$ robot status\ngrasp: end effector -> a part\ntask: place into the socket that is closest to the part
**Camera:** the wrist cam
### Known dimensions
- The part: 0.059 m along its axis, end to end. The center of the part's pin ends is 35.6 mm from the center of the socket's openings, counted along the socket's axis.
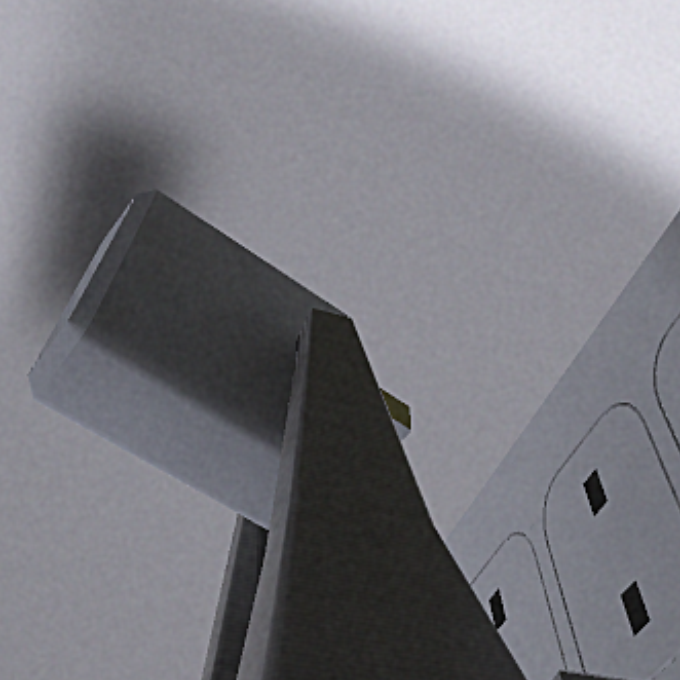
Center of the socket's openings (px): (613, 547)
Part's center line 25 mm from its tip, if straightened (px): (257, 446)
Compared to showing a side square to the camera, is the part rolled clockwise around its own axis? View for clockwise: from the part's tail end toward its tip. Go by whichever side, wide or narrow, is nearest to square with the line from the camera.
Yes
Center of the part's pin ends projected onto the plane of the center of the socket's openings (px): (594, 500)
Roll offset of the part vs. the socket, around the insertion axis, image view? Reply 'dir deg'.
ccw 5.8
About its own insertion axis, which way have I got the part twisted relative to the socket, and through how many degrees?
Counterclockwise, through 5.8 degrees.
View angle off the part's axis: 64.4 deg
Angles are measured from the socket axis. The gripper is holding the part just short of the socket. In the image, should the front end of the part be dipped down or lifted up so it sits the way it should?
up
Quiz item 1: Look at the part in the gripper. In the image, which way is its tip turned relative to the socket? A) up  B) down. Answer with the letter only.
B
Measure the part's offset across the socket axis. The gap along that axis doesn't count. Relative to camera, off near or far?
Far
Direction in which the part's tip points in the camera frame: [0.79, 0.53, 0.30]
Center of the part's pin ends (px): (406, 470)
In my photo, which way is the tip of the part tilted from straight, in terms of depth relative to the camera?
Away from the camera
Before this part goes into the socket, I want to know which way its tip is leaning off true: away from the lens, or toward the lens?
Away from the lens
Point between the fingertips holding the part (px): (298, 387)
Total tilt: 20.7 deg
